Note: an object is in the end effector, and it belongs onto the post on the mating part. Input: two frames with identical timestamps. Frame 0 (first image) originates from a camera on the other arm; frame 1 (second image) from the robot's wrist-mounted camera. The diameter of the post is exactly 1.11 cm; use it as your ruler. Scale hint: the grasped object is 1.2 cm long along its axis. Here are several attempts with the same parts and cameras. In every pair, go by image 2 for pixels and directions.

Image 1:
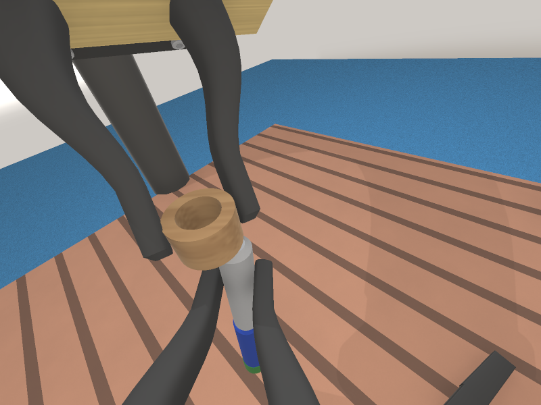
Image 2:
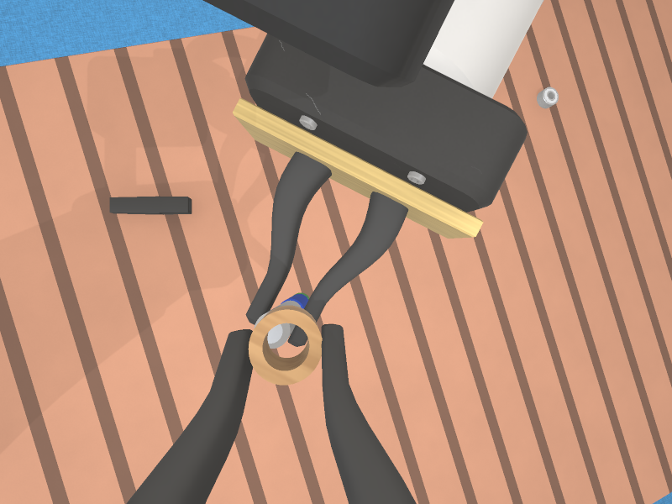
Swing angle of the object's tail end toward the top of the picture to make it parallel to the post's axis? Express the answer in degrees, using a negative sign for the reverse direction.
0
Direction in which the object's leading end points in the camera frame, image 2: [-0.13, 0.11, 0.99]

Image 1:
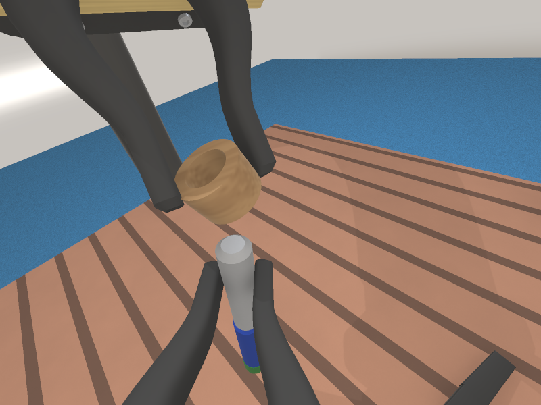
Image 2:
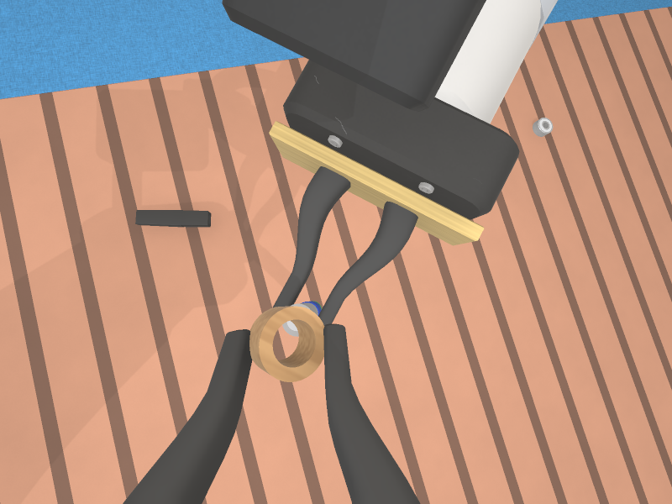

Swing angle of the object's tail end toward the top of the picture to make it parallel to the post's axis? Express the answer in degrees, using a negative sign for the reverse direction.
-1
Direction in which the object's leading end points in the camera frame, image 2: [-0.49, 0.18, 0.85]
